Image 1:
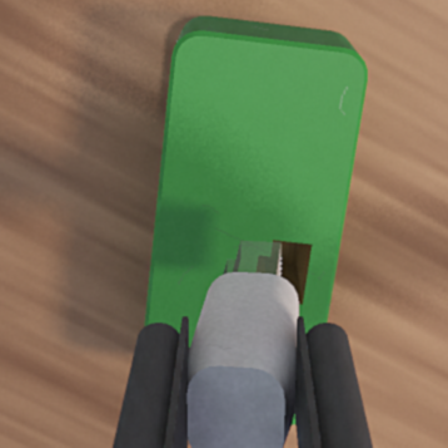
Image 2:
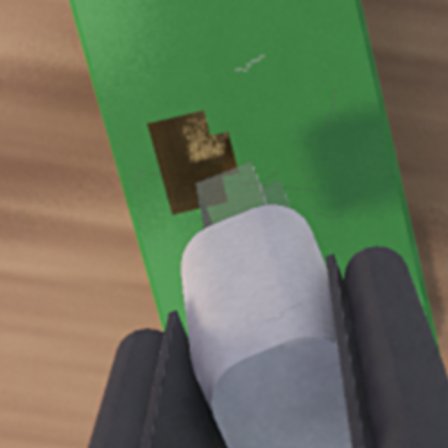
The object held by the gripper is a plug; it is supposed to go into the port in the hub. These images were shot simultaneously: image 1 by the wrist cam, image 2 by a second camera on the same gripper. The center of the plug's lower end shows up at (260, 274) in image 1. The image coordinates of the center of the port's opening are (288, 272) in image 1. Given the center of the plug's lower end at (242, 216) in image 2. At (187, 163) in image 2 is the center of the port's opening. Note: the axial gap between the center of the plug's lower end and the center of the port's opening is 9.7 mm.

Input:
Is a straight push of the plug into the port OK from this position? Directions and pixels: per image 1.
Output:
No. Tilt the plug's rear end 5.6 degrees right and 4.7 degrees away from the camera, pivoting on its tip. Twist it 7.0 degrees clockwise, as seen from its rear end. Move the plug 4.8 mm right and 5.5 mm away from the camera. Then slide it straight in.
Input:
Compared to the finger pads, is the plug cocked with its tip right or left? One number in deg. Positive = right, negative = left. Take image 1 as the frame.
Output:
5.8
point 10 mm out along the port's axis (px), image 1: (291, 302)
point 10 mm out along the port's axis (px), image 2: (181, 193)
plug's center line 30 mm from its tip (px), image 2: (279, 362)
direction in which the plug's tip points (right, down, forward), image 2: [-0.15, -0.23, 0.96]
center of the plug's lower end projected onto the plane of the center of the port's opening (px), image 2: (243, 185)
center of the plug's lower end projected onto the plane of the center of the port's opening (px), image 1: (259, 247)
